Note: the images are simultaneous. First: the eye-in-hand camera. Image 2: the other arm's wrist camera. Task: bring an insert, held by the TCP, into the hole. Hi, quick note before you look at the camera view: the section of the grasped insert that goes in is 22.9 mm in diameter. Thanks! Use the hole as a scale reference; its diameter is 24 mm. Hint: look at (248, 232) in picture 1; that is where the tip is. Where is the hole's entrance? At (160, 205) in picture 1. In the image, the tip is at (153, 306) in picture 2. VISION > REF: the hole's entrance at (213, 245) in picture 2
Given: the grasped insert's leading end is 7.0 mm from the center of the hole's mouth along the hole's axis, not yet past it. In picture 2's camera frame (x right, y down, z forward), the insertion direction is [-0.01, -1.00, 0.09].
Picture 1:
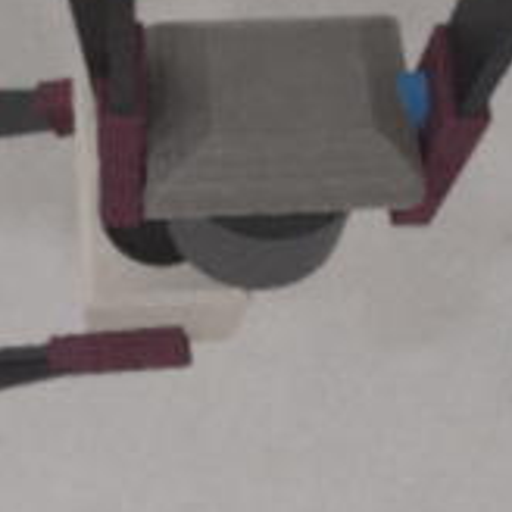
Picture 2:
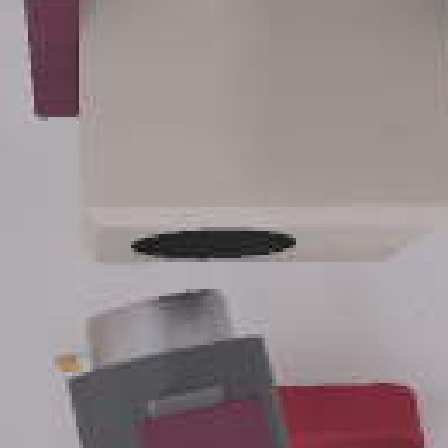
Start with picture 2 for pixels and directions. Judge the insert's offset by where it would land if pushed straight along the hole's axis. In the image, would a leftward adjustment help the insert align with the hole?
No

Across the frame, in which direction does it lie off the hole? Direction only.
left

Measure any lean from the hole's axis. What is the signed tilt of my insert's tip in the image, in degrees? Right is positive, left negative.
-12°

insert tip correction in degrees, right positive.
12

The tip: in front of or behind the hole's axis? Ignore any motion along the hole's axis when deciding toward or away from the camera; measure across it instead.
behind

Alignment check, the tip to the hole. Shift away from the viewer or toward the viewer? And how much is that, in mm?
toward, 15 mm
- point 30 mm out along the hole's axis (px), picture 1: (170, 145)
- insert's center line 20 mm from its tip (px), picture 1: (263, 172)
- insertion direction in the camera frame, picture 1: [-0.04, 0.07, 1.00]
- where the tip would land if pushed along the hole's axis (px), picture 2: (152, 263)
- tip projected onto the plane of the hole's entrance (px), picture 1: (243, 242)
